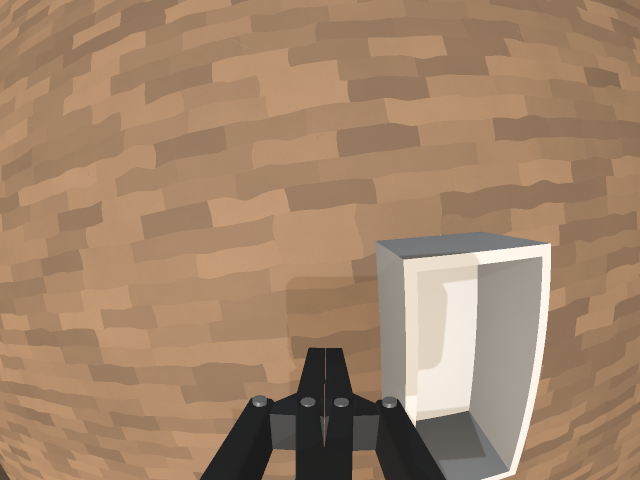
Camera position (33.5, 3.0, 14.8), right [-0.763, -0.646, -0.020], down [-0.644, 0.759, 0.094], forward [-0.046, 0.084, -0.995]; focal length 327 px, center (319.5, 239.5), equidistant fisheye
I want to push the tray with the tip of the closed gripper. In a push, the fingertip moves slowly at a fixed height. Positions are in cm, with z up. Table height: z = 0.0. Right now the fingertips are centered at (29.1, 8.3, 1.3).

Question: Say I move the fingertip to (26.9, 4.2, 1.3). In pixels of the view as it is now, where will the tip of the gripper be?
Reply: (420, 324)

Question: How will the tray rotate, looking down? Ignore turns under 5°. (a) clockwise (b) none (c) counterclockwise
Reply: a

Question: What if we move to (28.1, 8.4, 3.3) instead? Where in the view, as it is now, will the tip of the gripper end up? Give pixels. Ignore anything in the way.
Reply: (340, 399)

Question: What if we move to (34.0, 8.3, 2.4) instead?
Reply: (233, 301)
